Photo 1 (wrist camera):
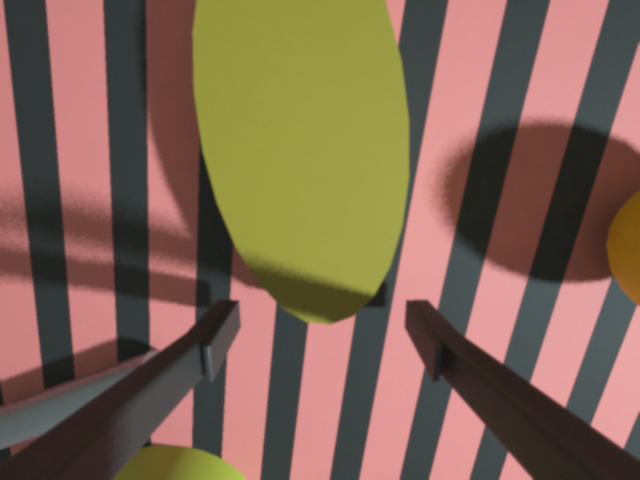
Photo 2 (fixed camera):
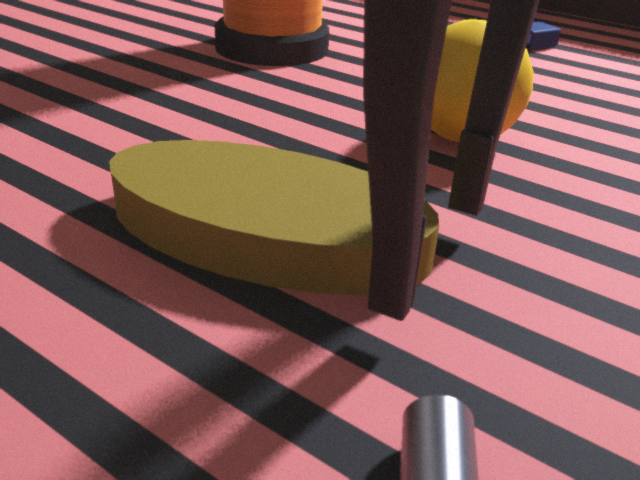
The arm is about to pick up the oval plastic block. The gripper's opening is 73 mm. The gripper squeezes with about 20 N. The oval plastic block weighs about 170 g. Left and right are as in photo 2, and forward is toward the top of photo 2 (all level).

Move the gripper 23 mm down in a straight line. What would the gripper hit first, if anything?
The table
